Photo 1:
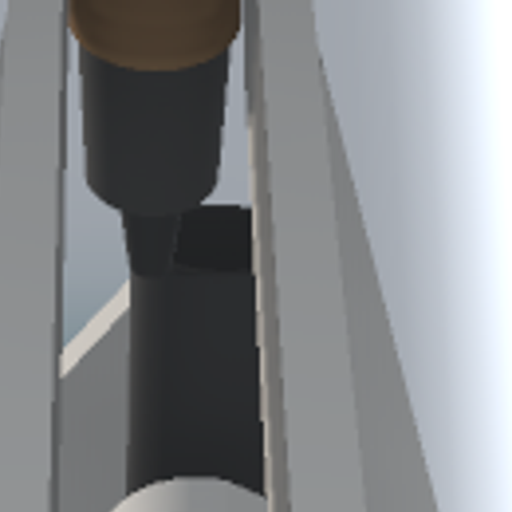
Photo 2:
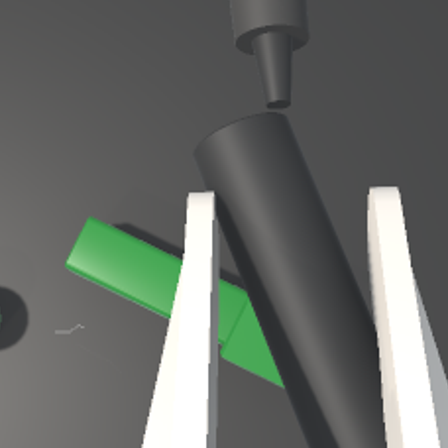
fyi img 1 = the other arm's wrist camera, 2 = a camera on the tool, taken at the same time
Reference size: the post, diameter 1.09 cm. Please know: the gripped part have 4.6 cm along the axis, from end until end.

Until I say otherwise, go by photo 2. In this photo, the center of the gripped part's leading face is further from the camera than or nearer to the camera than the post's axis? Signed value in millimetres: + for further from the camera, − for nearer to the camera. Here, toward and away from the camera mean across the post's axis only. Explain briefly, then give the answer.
Photo 2: leading end at (240, 136), post at (278, 104)
Photo 1: leading end at (220, 238), post at (150, 263)
Let g be the gap along the axis, d the offset away from photo 2's camera, and s the offset to the right in photo 2
s ≈ -5.4 mm
In photo 2 it looks 3.7 mm out along the axis: 0.94 g + 0.35 d + 0.01 s = 3.7
In photo 1 it looks 5.4 mm across the axis (right is positive): 1.0 d - 0.03 s = 5.4
Solving: g = 2.0 mm, d = 5.2 mm
Answer: +5.2
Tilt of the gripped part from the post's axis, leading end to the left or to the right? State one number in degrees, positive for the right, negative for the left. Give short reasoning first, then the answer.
Leading end at (240, 136)
30 mm back along its center line: (323, 341)
If it were straight, that would be at (259, 357)
The difference has a component of 65.4 px to the right
At about 7.73 px/mm, that's 65.4 / 7.73 = 8.5 mm
Its rear end leans asin(8.5 / 30) = 16° that way, so its leading end points to the left
Answer: -16
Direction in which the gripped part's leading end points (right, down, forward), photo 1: [0.02, -0.94, -0.34]
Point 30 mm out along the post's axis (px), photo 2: (300, 331)
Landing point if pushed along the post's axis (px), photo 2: (238, 122)
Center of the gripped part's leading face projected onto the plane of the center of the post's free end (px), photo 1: (221, 219)
